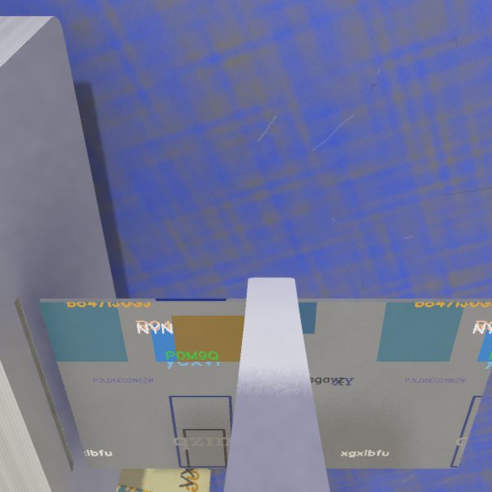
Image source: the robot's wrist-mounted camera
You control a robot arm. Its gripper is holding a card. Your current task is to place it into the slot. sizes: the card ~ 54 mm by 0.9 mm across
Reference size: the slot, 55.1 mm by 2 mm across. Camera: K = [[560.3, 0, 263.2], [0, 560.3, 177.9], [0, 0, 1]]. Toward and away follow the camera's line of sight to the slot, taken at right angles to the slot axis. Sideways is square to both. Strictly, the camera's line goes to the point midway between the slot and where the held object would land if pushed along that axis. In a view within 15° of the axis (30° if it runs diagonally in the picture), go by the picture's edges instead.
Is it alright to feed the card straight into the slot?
Yes. It's lined up and straight, so slide it straight in.

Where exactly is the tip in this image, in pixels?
[67, 394]

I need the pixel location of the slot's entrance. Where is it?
[48, 394]

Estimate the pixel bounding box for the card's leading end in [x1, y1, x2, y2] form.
[39, 304, 88, 465]

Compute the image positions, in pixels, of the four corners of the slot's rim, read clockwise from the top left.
[18, 296], [74, 463], [71, 471], [14, 304]

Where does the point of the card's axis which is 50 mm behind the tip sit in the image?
[308, 394]

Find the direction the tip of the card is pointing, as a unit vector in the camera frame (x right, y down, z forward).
[-1.00, 0.00, 0.00]

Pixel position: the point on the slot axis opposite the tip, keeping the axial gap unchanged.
[66, 394]

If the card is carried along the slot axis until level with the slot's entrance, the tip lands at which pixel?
[48, 394]

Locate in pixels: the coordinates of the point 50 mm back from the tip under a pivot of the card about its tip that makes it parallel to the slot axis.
[308, 394]
